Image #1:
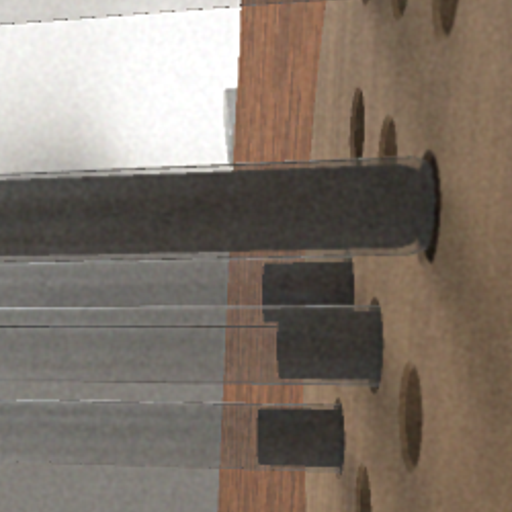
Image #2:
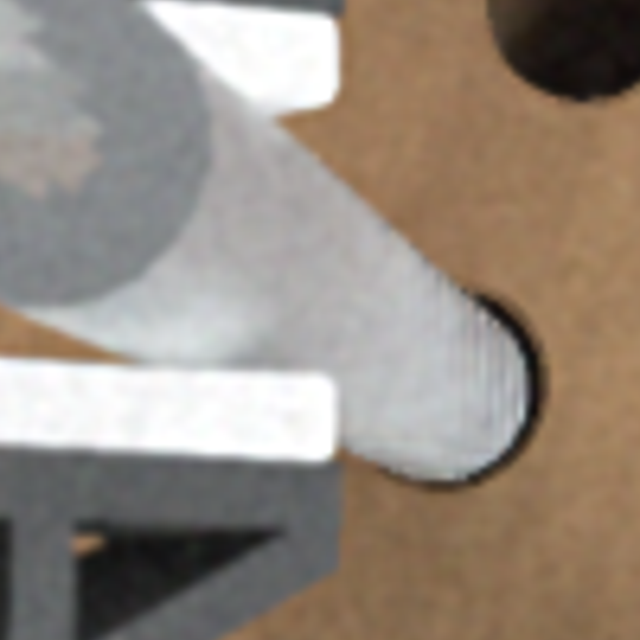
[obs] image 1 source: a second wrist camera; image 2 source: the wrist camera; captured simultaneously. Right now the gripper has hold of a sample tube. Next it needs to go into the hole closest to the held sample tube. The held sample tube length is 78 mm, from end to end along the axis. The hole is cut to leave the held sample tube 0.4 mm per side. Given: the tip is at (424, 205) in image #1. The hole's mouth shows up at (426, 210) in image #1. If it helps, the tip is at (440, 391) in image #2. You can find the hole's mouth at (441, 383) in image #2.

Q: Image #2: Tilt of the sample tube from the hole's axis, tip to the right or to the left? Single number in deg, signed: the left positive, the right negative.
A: 0

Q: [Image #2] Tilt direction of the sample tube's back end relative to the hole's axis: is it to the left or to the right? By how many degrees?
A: 0 degrees

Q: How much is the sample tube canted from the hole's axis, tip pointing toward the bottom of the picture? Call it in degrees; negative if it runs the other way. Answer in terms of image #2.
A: 0

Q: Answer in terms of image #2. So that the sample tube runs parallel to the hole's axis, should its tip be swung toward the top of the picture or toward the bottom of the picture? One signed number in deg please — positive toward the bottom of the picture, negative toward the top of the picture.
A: 0
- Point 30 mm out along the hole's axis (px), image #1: (46, 220)
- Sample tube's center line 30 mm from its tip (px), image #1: (44, 217)
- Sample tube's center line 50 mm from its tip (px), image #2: (247, 269)
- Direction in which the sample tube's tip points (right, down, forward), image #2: [0.19, 0.01, 0.98]
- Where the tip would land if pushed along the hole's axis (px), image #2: (440, 392)
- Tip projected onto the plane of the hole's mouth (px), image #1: (427, 205)
